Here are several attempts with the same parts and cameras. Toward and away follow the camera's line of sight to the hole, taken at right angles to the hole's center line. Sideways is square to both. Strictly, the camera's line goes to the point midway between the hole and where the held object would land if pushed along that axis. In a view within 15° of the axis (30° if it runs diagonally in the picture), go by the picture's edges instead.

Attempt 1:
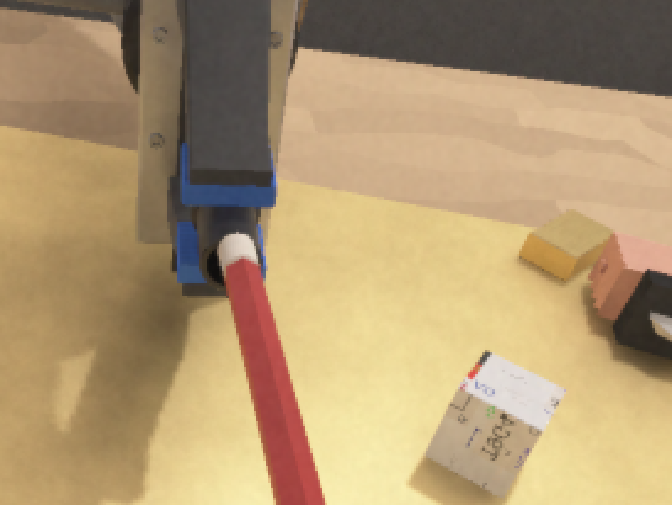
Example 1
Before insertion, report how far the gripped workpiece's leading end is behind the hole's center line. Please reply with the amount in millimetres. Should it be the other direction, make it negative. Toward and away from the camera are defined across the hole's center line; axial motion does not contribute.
-5.4
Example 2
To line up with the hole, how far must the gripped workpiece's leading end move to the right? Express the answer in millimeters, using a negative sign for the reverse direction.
-1.4
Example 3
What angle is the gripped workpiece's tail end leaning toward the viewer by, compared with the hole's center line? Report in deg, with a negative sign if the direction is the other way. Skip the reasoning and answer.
-1
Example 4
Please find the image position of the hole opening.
(231, 264)
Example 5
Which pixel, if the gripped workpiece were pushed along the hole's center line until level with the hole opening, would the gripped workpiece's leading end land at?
(235, 244)

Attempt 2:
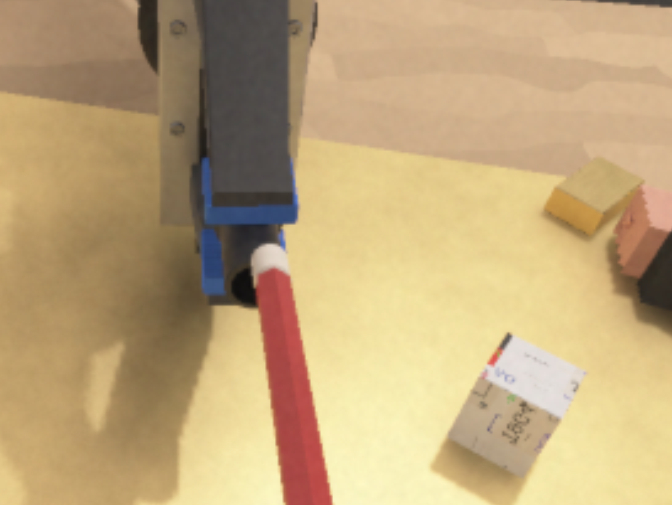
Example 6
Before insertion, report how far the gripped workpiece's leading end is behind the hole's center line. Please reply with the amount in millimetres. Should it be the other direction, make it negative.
-9.6
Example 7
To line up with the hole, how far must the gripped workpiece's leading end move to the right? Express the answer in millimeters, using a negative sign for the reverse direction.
-4.0
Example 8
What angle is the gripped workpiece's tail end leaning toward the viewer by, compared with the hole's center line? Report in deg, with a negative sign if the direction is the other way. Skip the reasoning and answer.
8
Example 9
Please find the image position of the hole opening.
(255, 285)
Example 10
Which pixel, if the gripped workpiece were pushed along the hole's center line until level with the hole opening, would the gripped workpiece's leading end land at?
(268, 251)

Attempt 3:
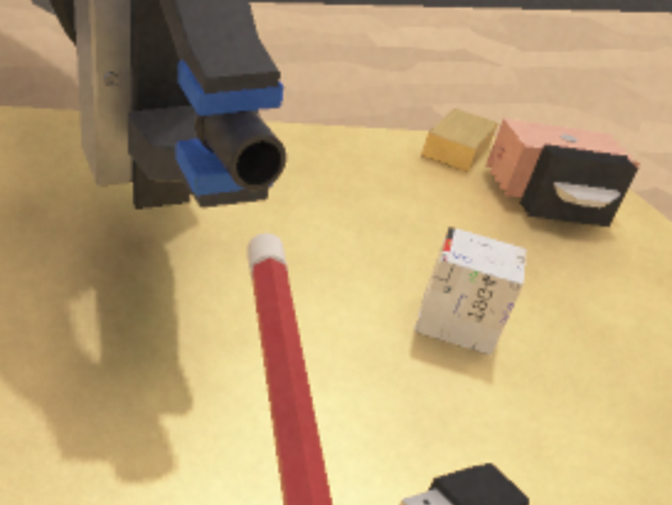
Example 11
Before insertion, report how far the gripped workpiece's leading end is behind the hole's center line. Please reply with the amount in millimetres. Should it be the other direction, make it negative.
1.2
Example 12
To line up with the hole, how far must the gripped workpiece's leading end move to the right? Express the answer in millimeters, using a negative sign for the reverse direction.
10.4
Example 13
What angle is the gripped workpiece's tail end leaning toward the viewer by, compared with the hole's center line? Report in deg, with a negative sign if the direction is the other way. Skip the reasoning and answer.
9
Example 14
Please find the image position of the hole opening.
(258, 163)
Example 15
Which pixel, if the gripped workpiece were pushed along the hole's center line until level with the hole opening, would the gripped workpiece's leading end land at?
(227, 192)

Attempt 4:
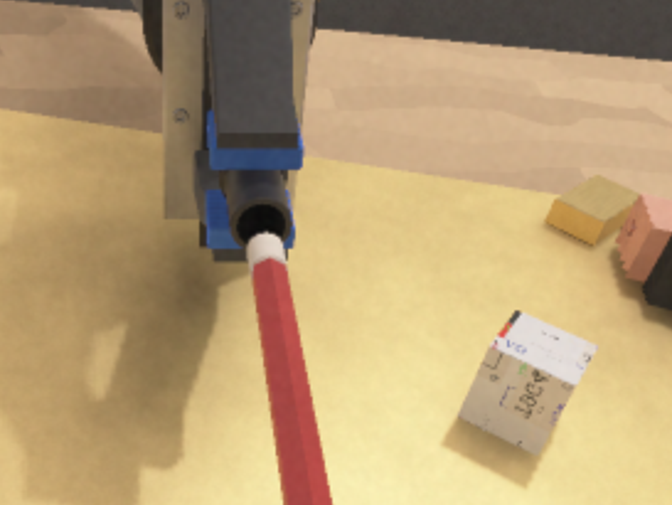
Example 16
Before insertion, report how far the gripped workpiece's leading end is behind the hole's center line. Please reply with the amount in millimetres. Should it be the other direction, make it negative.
0.0
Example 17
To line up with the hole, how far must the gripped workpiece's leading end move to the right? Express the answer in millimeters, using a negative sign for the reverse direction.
0.0
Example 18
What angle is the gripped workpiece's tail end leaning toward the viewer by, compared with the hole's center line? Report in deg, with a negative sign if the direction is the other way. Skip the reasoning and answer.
0
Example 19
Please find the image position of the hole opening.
(261, 226)
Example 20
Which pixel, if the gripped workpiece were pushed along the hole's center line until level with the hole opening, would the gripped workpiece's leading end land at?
(261, 226)

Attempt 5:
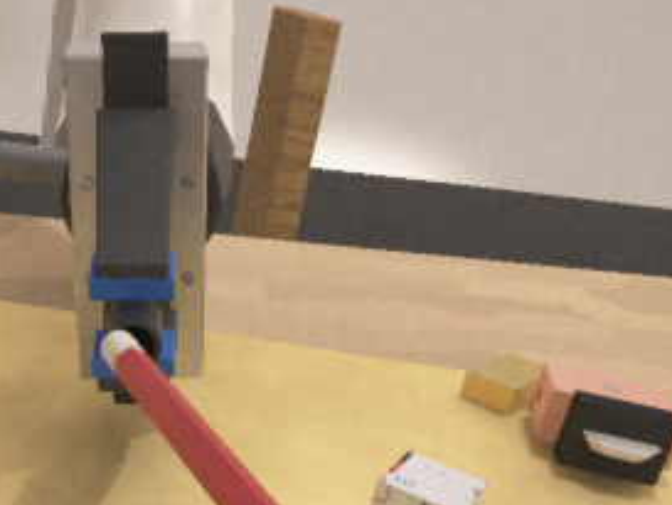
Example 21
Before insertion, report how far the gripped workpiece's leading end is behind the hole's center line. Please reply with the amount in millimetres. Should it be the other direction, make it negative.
-5.0
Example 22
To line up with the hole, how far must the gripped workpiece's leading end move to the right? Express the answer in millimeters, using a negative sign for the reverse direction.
4.1
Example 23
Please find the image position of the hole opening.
(132, 347)
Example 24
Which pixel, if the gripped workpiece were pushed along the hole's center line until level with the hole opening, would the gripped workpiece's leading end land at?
(118, 327)

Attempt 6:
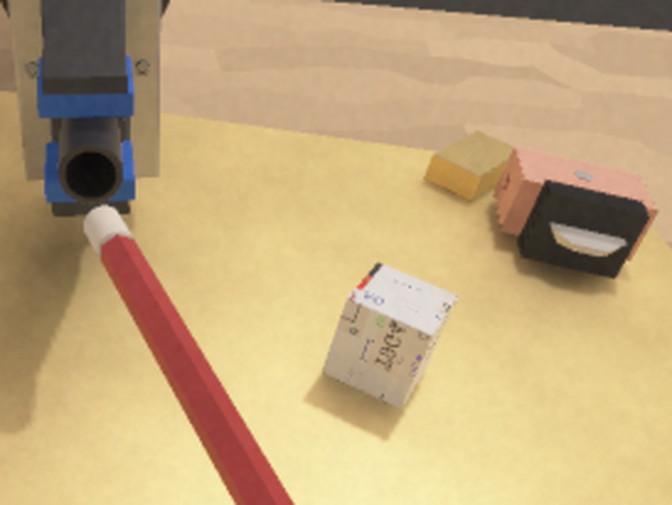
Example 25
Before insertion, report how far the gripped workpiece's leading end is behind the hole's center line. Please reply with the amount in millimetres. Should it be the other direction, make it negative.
2.1
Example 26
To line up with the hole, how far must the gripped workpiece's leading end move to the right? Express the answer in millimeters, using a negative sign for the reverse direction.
-1.8
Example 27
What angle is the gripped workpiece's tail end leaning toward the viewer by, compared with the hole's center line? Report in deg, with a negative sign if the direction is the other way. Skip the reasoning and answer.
-5
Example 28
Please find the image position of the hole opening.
(90, 175)
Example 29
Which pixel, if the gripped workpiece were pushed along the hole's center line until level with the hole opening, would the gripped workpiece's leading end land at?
(99, 183)

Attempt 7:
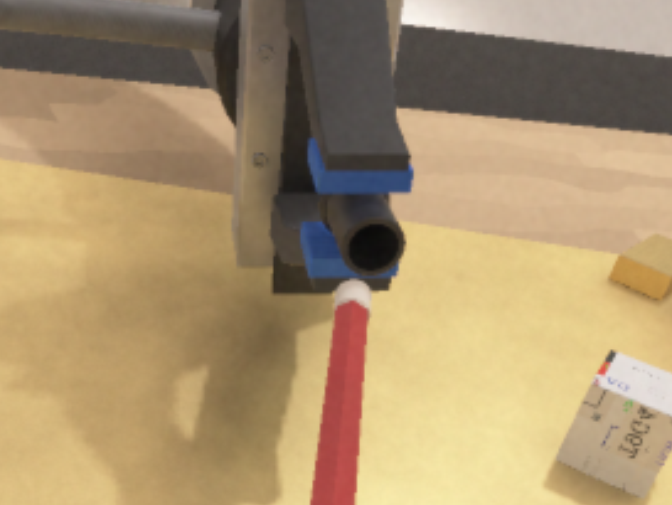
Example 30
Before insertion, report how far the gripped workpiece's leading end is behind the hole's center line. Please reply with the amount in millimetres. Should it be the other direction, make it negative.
7.9
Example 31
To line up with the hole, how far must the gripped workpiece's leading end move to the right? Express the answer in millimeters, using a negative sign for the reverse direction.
8.3
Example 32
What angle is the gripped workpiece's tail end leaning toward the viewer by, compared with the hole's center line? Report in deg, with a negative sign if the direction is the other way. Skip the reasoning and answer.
6
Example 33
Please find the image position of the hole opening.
(373, 247)
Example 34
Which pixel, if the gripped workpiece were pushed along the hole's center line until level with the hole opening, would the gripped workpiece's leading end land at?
(351, 289)

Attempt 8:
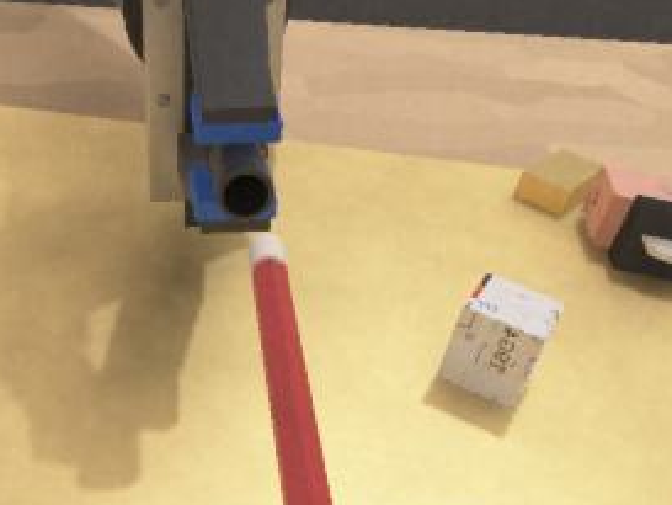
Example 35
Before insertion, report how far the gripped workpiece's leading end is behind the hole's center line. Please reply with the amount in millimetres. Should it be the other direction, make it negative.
-1.1
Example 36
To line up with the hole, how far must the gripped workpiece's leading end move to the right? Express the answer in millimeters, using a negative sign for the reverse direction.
-1.7
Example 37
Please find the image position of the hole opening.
(245, 195)
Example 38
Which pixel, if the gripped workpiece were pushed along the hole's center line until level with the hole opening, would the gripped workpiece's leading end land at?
(251, 190)
